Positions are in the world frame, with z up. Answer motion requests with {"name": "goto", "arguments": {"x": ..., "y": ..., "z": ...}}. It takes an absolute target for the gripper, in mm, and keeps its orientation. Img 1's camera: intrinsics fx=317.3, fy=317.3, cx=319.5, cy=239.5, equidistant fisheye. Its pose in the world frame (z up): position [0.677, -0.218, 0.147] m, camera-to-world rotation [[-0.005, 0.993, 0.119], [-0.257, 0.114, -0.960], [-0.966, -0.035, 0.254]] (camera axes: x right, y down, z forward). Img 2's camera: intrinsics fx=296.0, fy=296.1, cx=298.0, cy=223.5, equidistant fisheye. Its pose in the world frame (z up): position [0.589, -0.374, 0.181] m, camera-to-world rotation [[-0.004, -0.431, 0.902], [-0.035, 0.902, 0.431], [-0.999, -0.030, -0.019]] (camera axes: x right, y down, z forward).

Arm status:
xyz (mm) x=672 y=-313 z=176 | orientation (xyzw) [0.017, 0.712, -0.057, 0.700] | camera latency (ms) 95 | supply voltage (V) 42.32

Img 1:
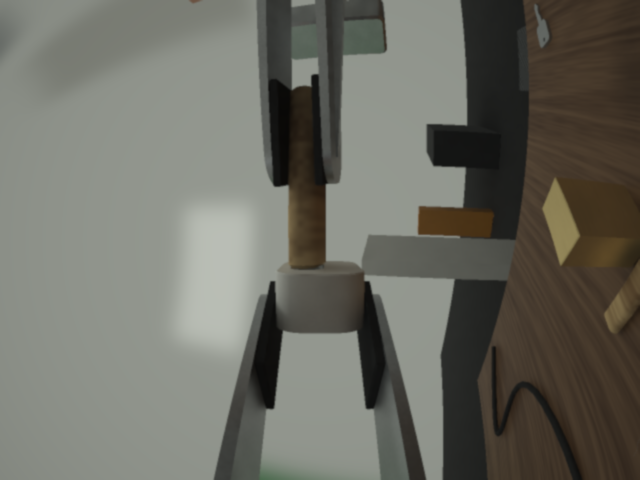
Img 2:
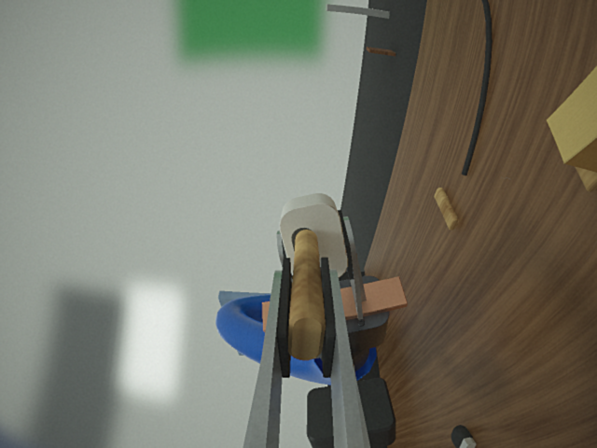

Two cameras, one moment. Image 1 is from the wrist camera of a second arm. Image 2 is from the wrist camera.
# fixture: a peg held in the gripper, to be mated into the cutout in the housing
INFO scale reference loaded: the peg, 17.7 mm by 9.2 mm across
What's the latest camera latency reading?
95 ms
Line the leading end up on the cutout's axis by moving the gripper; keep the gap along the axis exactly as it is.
{"name": "goto", "arguments": {"x": 672, "y": -313, "z": 176}}
